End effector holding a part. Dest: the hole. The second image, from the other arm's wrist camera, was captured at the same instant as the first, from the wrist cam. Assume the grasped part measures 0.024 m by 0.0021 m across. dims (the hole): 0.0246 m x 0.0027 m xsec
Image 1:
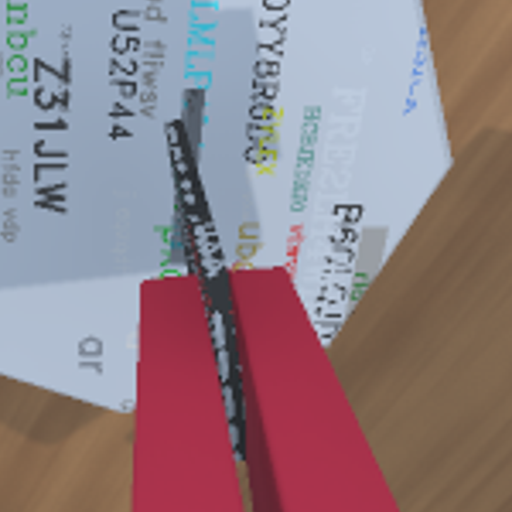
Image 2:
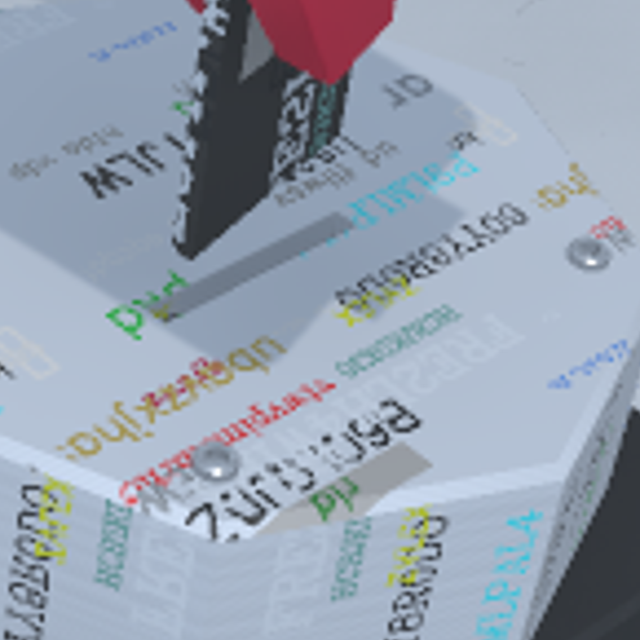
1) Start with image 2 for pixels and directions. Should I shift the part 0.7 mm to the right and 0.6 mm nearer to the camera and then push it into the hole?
No. Turn the part 12° clockwise, as seen from its tail end. Then make that move, and guide it straight in.

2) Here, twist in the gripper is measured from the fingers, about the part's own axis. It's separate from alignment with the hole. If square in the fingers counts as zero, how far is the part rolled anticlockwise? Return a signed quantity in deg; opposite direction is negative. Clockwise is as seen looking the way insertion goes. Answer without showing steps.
5
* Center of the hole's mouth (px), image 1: [186, 181]
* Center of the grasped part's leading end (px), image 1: [186, 209]
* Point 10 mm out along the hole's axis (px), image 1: [196, 218]
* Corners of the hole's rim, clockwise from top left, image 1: [183, 88], [205, 89], [189, 264], [169, 264]
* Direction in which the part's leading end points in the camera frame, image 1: [-0.12, -0.58, 0.81]
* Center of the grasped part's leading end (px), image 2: [257, 192]
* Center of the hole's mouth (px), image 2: [253, 265]
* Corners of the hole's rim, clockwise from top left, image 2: [143, 307], [337, 211], [358, 225], [164, 323]
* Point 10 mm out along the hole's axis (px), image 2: [269, 175]
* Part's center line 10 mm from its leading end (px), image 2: [272, 101]
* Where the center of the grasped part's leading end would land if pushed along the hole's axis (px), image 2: [246, 260]
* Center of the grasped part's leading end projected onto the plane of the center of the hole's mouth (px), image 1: [179, 181]
